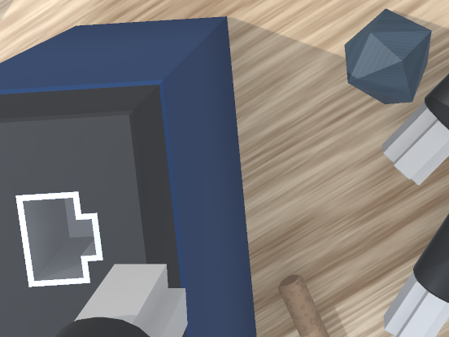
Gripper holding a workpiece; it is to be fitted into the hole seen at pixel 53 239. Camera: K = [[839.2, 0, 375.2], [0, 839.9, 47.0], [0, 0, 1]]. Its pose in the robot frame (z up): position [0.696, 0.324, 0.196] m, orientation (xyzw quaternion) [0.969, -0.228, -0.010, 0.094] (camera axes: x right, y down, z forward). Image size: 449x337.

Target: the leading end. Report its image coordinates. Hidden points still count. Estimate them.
(143, 305)
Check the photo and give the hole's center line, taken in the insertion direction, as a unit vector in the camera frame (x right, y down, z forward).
[-0.02, -0.19, 0.98]
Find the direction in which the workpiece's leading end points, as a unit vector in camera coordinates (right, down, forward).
[0.01, -0.19, 0.98]
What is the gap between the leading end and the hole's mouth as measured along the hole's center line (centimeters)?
1.2 cm
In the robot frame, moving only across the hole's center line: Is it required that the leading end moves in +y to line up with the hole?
Yes
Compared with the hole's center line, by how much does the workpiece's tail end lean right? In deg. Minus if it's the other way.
-2
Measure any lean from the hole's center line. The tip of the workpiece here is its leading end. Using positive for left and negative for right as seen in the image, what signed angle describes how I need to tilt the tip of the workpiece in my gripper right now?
2°
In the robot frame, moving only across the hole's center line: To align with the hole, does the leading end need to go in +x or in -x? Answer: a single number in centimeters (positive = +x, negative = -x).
-1.2
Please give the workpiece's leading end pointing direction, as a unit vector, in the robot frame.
[0.03, -0.01, -1.00]
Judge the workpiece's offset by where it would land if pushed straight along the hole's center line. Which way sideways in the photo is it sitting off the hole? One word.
right
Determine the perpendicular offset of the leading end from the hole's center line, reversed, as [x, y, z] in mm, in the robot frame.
[-12.1, 10.3, 0.0]
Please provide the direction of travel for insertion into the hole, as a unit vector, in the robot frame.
[0.00, 0.00, -1.00]
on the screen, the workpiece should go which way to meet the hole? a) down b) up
b
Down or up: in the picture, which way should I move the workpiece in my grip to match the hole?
up
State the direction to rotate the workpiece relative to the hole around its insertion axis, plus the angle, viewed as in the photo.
counterclockwise, 3°
